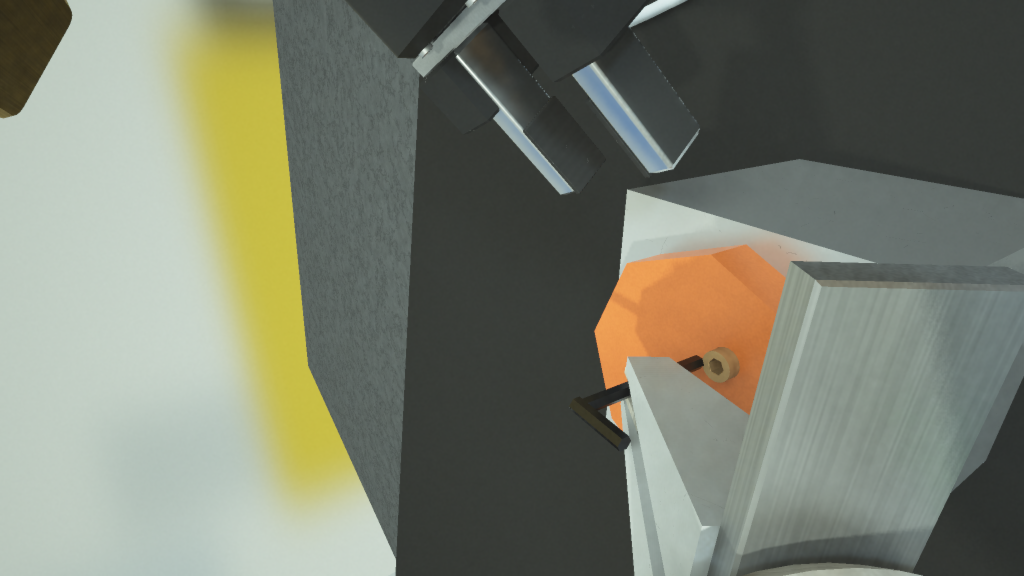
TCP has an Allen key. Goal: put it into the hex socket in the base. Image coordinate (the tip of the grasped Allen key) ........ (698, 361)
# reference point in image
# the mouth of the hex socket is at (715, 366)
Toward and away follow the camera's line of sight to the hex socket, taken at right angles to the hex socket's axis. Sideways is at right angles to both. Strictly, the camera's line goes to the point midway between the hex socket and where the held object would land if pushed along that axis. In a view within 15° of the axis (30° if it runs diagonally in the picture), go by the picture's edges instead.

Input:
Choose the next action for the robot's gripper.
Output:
Move the Allen key 3.2 mm toward the bottom of the picture and 3.1 mm nearer to the camera. Then push it straight in.

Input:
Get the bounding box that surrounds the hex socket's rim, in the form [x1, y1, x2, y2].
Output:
[708, 358, 722, 374]

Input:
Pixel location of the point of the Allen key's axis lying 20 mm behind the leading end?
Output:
(650, 380)

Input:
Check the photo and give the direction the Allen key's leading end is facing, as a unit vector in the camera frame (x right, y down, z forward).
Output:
[0.84, -0.19, 0.51]

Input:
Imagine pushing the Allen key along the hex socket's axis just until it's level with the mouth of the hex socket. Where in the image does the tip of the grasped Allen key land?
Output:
(703, 359)
